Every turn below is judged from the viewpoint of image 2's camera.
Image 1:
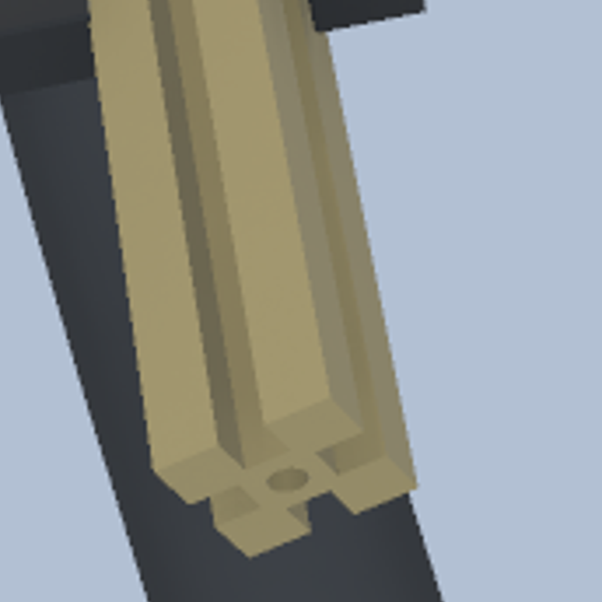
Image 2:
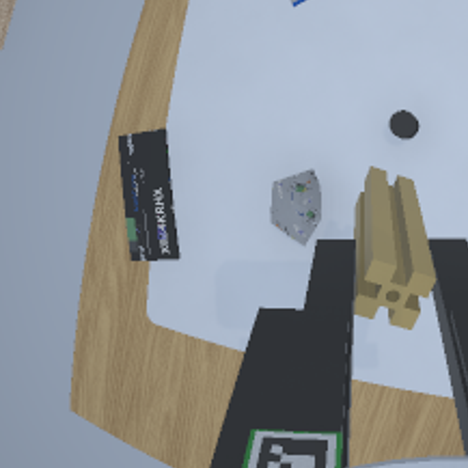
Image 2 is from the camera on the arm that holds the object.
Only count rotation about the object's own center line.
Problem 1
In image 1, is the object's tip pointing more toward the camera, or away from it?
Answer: toward
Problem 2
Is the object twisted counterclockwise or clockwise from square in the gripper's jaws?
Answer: clockwise
